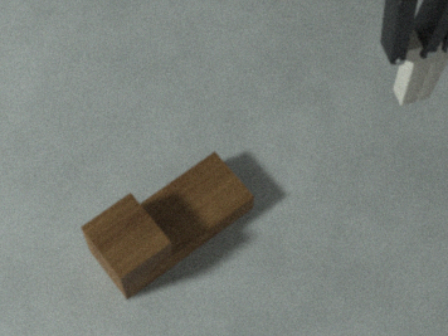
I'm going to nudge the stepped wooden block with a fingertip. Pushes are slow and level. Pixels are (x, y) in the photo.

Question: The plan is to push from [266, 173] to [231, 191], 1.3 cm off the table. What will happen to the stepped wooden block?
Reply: It slides along with almost no turn.
